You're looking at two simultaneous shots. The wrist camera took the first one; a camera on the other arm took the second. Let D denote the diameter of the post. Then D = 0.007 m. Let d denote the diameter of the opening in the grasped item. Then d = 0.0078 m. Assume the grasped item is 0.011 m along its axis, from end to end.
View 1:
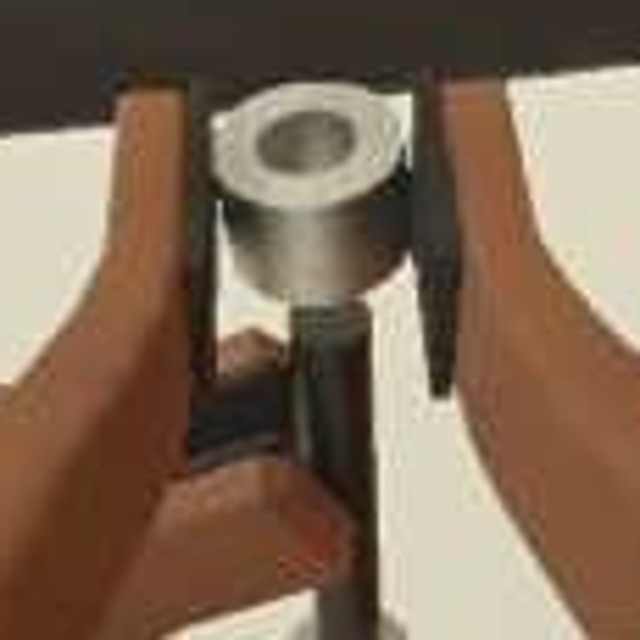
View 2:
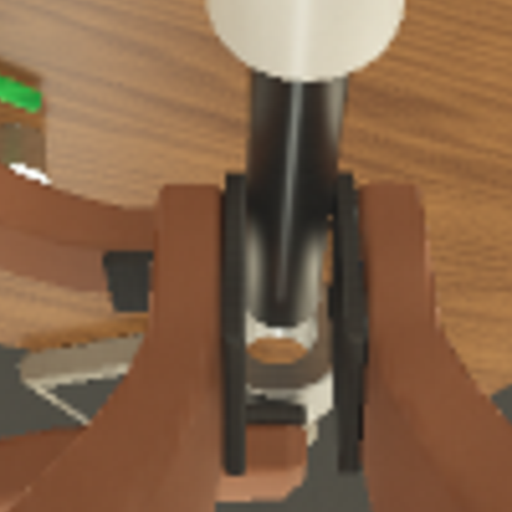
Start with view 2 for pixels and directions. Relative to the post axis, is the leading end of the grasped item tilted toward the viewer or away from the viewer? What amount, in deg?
Away, 3 degrees

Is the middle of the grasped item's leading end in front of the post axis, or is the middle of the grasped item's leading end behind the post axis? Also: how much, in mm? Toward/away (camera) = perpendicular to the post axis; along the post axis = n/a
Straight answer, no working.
In front, 0.3 mm
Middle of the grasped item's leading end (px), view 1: (321, 242)
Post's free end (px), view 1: (329, 316)
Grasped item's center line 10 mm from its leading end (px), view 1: (307, 150)
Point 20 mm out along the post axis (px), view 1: (318, 138)
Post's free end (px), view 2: (281, 295)
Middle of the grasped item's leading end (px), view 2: (277, 328)
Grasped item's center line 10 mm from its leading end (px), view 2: (275, 365)
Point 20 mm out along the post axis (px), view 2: (276, 360)
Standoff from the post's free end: 9.0 mm
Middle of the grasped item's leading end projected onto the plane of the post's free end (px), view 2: (280, 297)
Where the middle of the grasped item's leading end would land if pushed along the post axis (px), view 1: (326, 318)

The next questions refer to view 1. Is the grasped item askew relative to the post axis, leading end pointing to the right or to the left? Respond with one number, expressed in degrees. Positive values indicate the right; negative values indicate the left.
3

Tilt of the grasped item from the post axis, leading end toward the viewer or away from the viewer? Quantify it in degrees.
0 degrees

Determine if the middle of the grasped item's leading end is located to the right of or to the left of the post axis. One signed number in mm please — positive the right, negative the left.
-0.2
